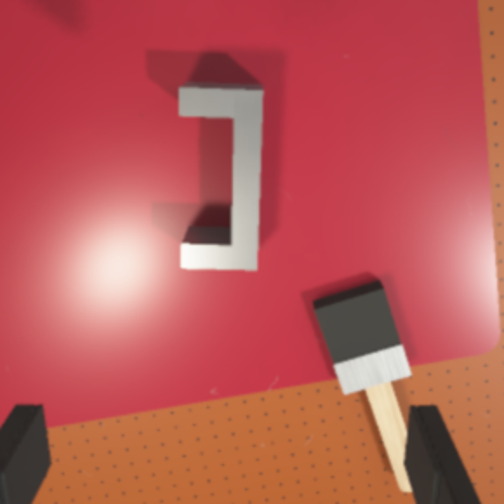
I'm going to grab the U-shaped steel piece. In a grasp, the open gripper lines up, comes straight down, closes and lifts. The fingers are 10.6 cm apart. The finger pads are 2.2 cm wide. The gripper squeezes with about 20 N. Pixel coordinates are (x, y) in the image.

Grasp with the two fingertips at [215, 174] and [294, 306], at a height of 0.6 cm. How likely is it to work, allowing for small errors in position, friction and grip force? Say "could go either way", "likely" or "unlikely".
could go either way
